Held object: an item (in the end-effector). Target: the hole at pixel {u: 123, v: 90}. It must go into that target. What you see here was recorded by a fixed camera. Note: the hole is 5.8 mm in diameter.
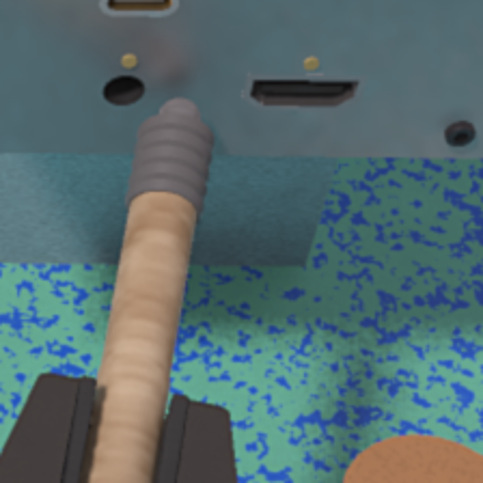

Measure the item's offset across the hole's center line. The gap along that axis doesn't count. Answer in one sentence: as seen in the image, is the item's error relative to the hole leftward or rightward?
Its error is rightward.

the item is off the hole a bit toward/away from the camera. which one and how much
away, 2.2 mm

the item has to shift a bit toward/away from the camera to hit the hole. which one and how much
toward, 2.2 mm

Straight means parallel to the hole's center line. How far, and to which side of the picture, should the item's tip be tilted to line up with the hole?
13° to the left

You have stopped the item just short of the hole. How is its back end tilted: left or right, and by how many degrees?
Left, 13°

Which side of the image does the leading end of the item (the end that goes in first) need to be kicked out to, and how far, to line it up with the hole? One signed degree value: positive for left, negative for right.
13°

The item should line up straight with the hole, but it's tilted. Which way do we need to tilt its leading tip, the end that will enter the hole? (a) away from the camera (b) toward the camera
a
